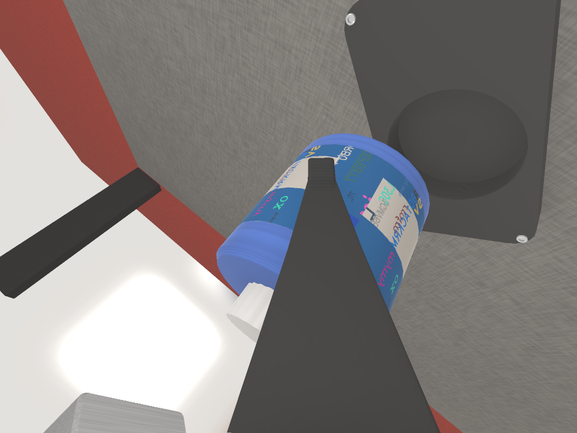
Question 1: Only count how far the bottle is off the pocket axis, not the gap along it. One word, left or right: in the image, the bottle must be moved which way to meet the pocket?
right
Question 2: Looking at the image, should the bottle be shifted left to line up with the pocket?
No
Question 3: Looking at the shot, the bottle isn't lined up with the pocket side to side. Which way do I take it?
Right
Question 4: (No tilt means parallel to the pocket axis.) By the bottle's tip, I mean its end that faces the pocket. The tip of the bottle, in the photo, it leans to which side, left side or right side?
left
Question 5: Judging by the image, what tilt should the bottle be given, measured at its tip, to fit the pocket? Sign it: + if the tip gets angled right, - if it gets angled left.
5°
